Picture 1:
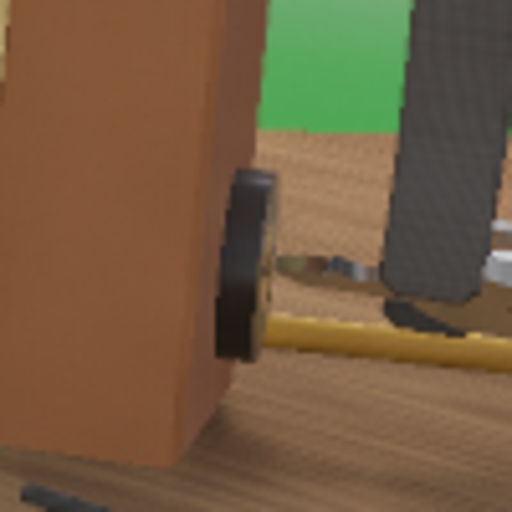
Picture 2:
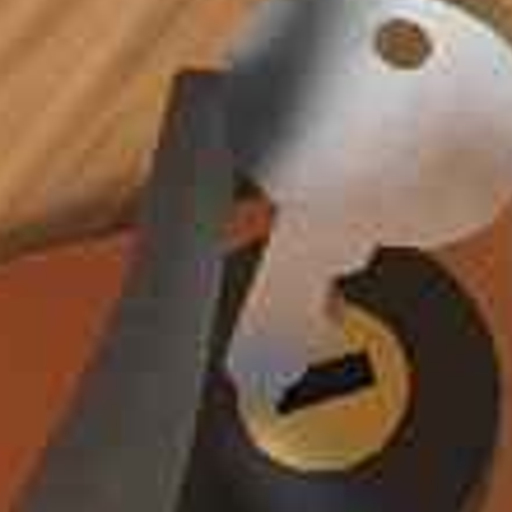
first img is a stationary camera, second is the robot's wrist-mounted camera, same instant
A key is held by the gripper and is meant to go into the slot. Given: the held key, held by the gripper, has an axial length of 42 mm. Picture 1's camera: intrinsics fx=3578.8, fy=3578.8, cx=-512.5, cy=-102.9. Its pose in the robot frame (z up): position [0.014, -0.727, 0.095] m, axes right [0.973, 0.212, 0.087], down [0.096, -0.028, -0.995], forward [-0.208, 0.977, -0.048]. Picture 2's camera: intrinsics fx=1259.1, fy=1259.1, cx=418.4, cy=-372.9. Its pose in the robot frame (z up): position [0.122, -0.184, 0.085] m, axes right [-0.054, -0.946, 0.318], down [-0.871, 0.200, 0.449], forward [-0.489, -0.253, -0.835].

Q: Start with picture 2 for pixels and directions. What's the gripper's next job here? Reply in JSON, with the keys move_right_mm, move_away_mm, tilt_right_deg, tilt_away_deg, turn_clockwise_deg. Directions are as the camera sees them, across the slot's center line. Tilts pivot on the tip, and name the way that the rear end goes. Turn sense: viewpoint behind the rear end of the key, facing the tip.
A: {"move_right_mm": 4.6, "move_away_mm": 1.2, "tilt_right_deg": -16, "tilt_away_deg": -3, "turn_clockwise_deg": -30}
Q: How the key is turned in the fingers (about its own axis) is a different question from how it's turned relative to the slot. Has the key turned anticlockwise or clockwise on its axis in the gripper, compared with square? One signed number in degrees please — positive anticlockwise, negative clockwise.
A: -10
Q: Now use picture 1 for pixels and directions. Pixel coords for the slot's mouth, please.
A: [266, 267]
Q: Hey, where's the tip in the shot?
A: [278, 263]
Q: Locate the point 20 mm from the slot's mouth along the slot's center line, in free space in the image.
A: [406, 285]
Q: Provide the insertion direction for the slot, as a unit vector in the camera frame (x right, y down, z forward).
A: [-0.95, -0.10, 0.30]
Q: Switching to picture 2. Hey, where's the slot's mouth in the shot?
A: [322, 381]
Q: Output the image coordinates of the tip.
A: [263, 392]
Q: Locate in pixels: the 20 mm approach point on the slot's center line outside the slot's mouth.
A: [322, 212]
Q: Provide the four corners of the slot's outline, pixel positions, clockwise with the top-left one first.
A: [268, 377], [366, 348], [377, 385], [277, 416]
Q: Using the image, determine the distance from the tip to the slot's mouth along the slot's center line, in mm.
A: 1.3 mm
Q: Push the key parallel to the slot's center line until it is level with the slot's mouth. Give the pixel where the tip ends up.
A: [264, 402]
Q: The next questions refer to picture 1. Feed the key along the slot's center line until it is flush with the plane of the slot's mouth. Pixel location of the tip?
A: [269, 262]
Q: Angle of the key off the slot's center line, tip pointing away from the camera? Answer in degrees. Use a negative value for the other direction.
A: +16
